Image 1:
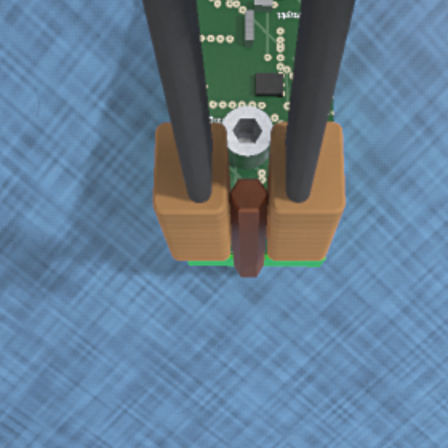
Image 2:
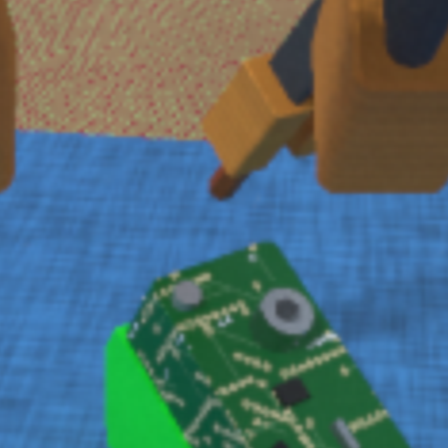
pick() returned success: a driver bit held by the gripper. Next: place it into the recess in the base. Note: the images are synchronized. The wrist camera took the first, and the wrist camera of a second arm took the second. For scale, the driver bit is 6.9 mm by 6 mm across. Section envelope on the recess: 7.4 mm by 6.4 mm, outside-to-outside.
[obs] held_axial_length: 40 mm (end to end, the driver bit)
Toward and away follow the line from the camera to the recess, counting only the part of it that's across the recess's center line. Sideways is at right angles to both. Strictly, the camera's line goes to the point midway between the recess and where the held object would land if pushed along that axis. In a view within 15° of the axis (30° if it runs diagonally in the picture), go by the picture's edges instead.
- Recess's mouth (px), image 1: [247, 130]
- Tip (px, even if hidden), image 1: [248, 265]
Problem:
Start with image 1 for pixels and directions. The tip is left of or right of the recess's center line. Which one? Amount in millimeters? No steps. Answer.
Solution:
Right, 4.6 mm
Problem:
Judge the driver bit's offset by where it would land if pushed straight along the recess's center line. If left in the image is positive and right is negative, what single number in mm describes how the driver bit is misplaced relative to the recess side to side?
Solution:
-4.6 mm
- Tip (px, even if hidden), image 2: [219, 190]
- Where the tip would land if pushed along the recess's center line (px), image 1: [248, 268]
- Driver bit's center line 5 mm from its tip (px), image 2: [227, 179]
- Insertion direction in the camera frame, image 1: [-0.03, 0.14, 0.99]
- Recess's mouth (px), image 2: [288, 310]
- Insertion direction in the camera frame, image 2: [-0.27, 0.52, 0.81]
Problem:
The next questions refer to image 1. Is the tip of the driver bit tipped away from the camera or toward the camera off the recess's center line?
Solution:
Toward
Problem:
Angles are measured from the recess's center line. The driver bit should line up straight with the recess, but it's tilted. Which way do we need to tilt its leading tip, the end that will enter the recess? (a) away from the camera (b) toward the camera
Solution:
a
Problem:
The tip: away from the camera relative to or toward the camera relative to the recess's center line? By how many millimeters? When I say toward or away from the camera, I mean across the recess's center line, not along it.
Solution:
Toward, 33.5 mm
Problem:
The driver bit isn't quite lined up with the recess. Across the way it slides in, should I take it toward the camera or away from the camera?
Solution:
away
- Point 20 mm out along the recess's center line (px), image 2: [320, 265]
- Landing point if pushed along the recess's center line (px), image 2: [214, 198]
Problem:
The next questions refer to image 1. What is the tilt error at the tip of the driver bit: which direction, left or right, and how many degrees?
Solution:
Right, 3.2°
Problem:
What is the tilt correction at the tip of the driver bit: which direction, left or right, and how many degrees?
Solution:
Left, 3.2°
